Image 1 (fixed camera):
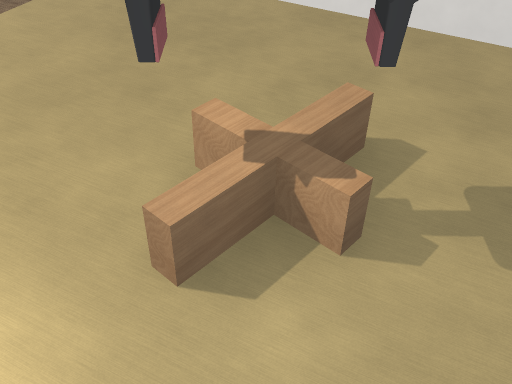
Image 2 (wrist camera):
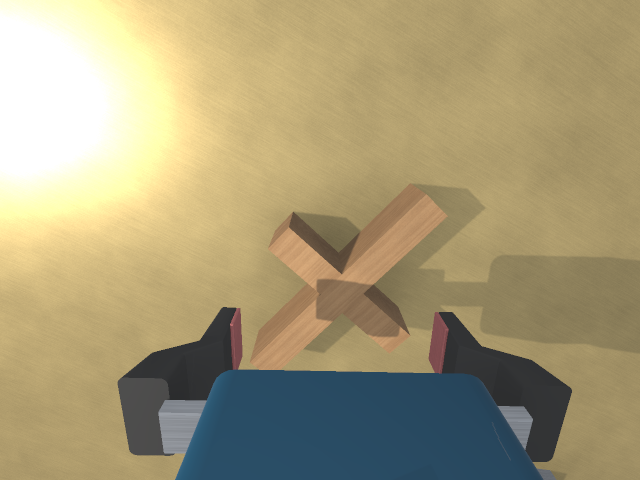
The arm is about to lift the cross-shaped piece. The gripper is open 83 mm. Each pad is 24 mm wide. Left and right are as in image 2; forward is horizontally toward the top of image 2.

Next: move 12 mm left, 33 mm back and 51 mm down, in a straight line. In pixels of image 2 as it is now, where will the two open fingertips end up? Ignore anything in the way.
[241, 332] and [380, 335]

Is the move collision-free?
No.
